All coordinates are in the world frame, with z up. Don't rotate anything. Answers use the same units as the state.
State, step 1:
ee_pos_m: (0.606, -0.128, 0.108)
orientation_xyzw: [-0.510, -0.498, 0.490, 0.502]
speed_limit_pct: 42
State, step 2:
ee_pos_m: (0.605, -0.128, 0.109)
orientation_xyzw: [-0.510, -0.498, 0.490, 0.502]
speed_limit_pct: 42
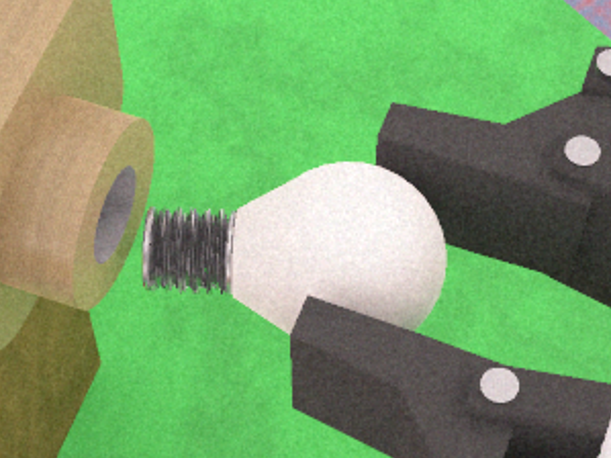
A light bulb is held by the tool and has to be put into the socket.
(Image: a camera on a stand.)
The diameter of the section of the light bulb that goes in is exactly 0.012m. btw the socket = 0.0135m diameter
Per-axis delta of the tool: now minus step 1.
(-0.001, 0.000, 0.001)
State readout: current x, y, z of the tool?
(0.605, -0.128, 0.109)
